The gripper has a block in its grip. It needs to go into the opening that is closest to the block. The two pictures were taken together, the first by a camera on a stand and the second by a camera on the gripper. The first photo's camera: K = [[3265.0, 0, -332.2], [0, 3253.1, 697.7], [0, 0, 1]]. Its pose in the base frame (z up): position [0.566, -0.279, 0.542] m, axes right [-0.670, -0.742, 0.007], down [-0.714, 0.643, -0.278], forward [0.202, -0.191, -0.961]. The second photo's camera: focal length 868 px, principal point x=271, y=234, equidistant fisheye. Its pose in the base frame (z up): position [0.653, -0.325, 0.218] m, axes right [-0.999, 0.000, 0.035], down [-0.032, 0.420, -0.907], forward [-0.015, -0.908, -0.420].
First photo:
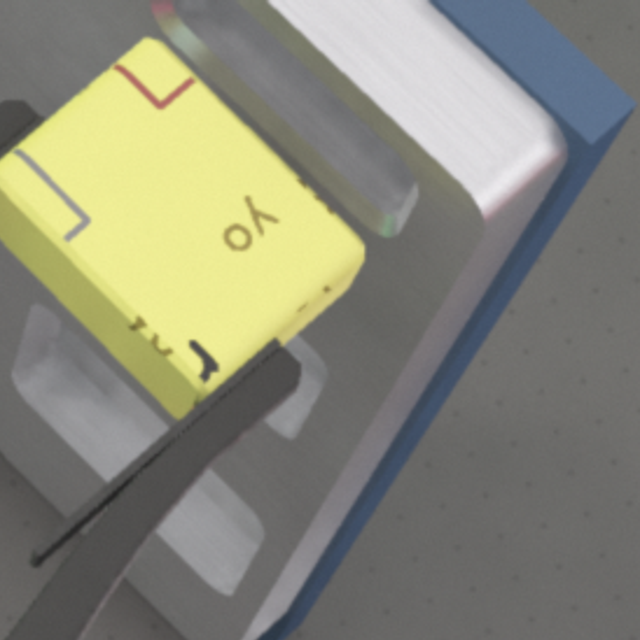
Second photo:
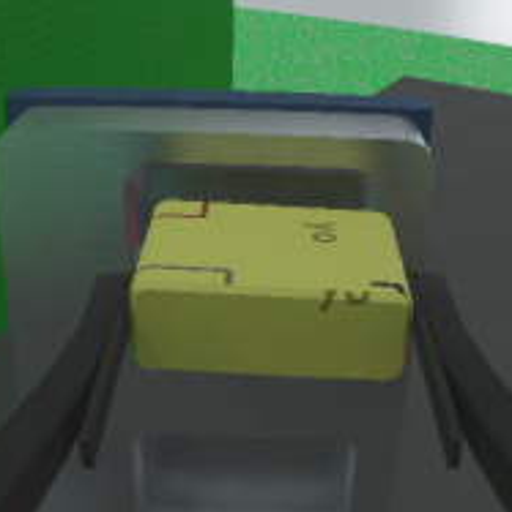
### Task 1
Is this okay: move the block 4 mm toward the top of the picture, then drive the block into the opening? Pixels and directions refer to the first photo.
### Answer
Yes. It's already straight, so go ahead.
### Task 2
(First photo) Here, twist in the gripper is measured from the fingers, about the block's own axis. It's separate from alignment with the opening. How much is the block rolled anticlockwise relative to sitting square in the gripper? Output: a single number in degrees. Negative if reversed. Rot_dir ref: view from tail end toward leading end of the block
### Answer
-3.4
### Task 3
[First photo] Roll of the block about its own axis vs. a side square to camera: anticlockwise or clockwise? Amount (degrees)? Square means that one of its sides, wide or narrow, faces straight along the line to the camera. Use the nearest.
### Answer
Anticlockwise, 11.0 degrees
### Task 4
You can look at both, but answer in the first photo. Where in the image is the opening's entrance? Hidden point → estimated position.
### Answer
x=280, y=95
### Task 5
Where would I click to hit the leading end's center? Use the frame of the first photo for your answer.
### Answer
x=250, y=160
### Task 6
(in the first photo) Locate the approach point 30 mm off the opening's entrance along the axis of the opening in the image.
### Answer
x=116, y=235
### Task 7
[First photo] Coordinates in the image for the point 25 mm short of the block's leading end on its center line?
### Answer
x=112, y=279
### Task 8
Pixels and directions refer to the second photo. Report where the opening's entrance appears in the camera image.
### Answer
x=250, y=218
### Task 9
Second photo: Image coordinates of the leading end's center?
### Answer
x=271, y=243
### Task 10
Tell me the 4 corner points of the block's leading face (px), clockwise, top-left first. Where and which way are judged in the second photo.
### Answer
x=160, y=202, x=386, y=215, x=377, y=283, x=160, y=271
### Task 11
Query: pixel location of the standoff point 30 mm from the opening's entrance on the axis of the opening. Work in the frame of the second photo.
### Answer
x=245, y=297
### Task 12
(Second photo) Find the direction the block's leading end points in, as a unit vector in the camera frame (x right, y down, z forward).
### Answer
[0.01, -0.44, 0.90]
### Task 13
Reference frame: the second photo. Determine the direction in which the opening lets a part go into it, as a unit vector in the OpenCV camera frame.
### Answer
[0.00, -0.42, 0.91]
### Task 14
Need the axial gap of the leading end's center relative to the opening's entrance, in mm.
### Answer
9 mm
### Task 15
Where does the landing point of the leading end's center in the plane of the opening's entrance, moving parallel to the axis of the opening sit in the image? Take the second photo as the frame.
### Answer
x=271, y=222
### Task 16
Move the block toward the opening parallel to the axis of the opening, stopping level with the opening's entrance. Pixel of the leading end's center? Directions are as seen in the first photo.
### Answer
x=301, y=117
